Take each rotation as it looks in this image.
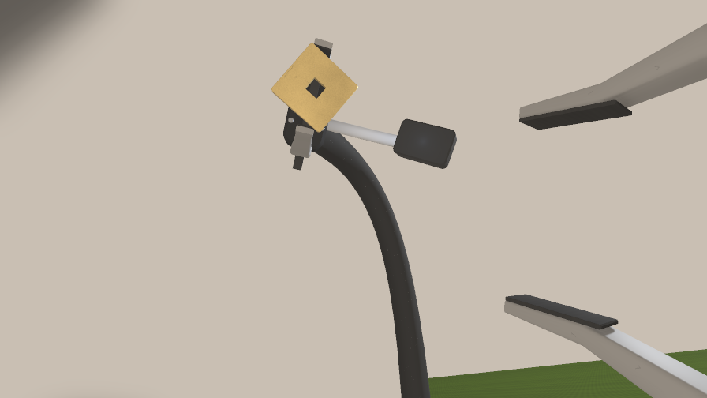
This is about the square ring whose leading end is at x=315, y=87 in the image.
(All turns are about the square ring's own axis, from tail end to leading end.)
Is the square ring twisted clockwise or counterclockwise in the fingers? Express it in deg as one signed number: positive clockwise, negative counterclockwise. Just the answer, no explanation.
28
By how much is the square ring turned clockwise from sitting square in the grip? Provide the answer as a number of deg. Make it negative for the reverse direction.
28
